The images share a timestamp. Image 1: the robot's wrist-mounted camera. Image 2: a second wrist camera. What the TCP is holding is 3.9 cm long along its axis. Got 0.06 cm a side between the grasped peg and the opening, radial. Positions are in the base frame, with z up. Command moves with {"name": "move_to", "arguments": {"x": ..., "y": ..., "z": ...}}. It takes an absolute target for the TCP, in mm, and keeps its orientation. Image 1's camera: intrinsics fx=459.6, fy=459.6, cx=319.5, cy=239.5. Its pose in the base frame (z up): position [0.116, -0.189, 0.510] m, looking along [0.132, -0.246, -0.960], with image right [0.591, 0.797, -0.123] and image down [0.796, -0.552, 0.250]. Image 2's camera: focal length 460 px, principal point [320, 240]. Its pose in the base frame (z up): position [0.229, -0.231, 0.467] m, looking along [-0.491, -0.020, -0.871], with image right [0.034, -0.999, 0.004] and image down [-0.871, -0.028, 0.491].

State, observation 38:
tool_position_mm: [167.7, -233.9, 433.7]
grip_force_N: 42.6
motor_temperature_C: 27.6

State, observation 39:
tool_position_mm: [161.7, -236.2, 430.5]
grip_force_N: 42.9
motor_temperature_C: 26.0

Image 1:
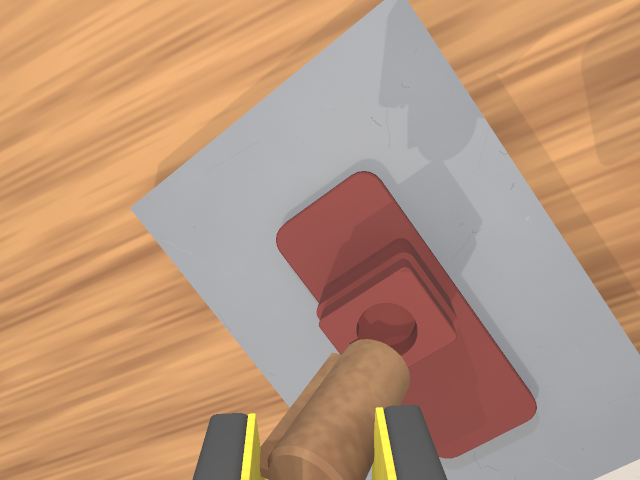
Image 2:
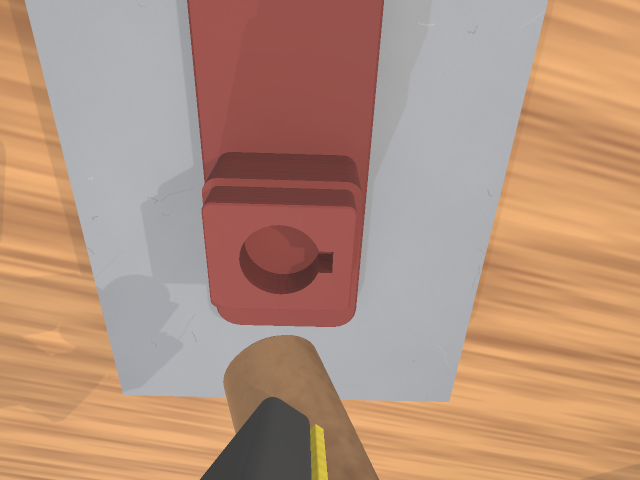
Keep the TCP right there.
{"name": "move_to", "arguments": {"x": 161.7, "y": -236.2, "z": 430.5}}
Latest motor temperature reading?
26.0 C
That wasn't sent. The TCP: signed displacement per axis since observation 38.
[-6.0, -2.3, -3.2]
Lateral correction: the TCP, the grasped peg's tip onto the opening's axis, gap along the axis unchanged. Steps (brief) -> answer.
Now at [161.7, -236.2, 430.5]
Move by [4.9, 0.3, 0.0]
x: 161.7 + 4.9 = 166.6
y: -236.2 + 0.3 = -235.9
z: 430.5 + 0.0 = 430.5
Answer: {"name": "move_to", "arguments": {"x": 166.6, "y": -235.9, "z": 430.5}}
